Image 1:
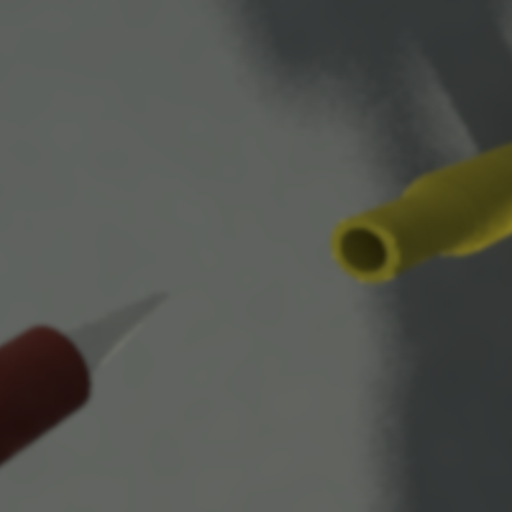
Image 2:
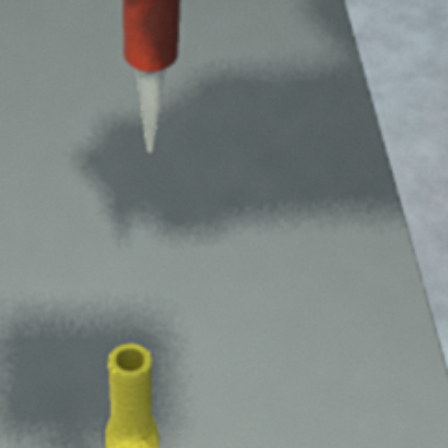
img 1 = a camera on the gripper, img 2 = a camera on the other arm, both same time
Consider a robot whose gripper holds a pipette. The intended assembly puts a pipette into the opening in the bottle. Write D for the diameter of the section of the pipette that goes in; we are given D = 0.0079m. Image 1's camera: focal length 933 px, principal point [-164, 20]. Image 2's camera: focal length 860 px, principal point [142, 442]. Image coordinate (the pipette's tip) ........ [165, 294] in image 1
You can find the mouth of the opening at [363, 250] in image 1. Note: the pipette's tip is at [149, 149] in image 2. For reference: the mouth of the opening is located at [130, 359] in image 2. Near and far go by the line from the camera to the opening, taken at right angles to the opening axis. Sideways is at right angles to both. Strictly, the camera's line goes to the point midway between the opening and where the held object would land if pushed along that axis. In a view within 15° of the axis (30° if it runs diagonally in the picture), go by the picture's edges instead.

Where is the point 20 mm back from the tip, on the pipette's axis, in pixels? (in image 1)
[93, 341]
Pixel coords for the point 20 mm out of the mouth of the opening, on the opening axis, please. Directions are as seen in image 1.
[317, 270]
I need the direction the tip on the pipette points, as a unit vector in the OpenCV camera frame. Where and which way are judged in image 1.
[0.76, -0.18, 0.62]
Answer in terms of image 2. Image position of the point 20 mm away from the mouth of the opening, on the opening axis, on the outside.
[129, 318]
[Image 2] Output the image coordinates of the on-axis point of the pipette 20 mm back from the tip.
[150, 87]
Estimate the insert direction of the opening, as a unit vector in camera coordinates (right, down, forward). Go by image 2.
[0.01, 0.56, 0.83]
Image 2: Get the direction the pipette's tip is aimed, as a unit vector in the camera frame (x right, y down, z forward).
[0.00, 0.45, 0.89]
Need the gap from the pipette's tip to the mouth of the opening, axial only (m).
0.0772
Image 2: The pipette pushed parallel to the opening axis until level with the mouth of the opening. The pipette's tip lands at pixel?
[149, 342]
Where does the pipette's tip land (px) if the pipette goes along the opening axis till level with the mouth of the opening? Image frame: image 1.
[379, 210]
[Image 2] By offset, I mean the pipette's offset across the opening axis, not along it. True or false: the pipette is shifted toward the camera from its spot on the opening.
False
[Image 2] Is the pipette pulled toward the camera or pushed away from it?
pushed
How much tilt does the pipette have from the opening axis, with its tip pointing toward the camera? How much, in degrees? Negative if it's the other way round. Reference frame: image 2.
-7.2
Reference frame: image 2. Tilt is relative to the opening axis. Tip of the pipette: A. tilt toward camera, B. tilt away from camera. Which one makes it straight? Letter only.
A
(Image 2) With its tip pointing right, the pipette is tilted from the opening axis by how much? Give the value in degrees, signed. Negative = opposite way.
-0.3
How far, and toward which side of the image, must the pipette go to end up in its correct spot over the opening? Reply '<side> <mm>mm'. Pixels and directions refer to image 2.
left 6.5mm
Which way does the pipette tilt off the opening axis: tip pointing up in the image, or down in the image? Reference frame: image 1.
Up
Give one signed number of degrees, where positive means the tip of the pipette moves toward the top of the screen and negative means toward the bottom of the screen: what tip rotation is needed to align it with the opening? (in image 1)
-7.1
